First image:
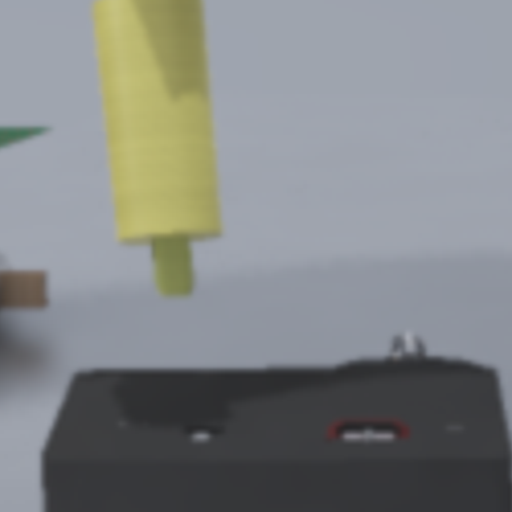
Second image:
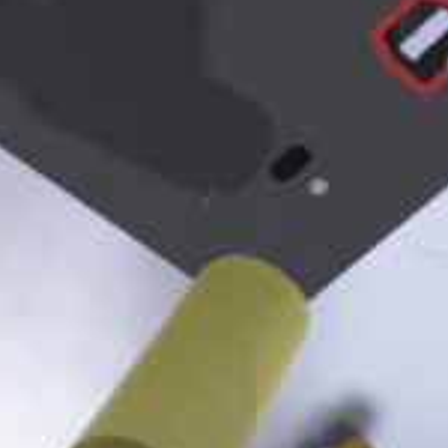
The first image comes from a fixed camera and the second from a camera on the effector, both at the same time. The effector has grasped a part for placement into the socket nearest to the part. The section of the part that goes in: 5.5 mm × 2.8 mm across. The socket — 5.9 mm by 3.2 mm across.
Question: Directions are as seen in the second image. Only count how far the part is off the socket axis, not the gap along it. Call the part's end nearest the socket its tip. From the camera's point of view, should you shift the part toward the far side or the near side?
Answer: The near side

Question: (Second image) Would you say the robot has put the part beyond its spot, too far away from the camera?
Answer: Yes

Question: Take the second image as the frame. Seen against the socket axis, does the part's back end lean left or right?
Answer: Left

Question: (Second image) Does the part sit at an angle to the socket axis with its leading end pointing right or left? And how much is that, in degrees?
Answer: Right, 16°

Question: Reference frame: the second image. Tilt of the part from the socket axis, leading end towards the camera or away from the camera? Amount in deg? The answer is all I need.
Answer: Away, 8°

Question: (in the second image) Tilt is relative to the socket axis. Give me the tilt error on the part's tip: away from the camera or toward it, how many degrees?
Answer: Away from the camera, 8°

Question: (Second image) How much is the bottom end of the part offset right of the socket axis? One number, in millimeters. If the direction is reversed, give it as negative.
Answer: -1.6

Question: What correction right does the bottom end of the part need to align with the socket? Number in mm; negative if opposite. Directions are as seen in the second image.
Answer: +1.6

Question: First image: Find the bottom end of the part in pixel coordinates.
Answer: (176, 296)

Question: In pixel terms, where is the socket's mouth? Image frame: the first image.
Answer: (204, 430)

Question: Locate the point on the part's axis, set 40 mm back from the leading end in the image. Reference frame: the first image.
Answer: (148, 10)

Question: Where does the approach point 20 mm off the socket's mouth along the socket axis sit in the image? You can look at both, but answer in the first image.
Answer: (195, 285)

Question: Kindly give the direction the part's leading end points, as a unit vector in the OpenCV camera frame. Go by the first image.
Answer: [0.05, 0.95, -0.30]

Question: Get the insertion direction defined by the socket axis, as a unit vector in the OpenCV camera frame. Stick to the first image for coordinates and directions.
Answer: [0.06, 1.00, 0.00]

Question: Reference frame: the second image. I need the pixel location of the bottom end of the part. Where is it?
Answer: (268, 280)

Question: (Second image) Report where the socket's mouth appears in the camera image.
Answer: (290, 163)

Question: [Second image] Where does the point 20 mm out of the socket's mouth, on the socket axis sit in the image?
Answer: (283, 274)

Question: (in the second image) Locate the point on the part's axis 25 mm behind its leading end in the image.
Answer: (189, 406)

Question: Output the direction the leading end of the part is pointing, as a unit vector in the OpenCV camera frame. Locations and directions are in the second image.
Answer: [0.34, -0.57, 0.75]

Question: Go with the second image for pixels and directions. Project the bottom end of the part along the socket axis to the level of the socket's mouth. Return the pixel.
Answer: (275, 178)

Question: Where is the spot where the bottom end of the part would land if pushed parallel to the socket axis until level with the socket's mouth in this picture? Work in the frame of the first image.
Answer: (184, 430)

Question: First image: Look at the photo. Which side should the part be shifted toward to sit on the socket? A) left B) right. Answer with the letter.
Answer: B

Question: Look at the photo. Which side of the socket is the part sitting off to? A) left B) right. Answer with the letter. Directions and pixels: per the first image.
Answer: A
